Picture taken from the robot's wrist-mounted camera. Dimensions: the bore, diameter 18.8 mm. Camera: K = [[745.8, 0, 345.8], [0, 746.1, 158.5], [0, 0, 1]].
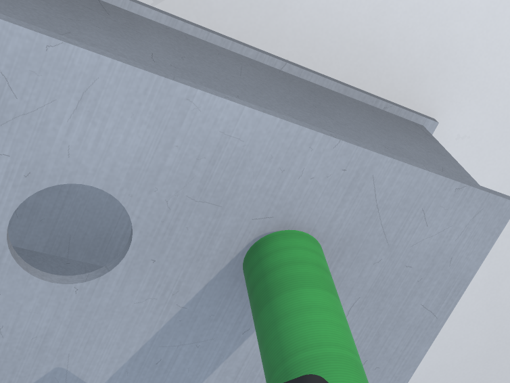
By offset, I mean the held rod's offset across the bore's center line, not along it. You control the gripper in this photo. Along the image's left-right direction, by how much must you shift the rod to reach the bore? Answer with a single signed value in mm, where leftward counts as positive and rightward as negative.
+32.9 mm
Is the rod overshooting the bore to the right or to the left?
right
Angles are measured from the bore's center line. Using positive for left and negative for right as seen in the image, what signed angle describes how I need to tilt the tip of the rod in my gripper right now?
3.7°
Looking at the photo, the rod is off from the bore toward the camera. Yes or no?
No
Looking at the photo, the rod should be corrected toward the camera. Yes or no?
Yes
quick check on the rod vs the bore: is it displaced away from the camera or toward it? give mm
away from the camera, 14.5 mm
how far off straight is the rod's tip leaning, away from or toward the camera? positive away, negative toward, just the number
-5.4°
